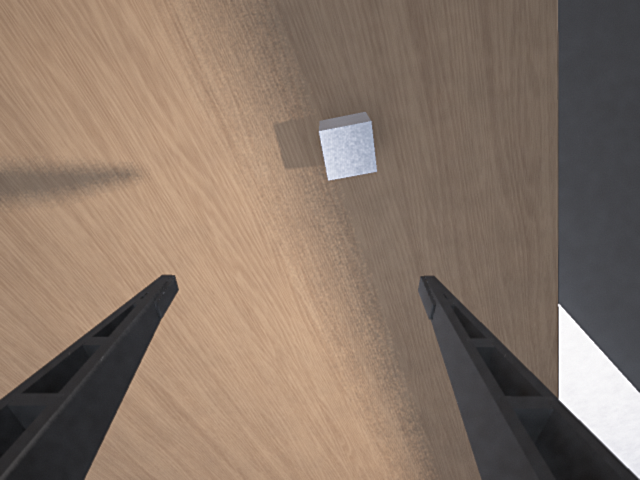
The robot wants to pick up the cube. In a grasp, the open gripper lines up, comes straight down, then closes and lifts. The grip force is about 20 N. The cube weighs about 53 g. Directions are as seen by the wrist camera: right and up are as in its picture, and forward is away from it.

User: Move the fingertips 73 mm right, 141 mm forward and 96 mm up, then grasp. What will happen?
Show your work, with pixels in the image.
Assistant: Open fingertips: [338, 143] and [457, 143]
Their height above the table: 17 mm
Way in: a finger hits the cube at [339, 146].
Answer: A finger hits the cube on the way in.
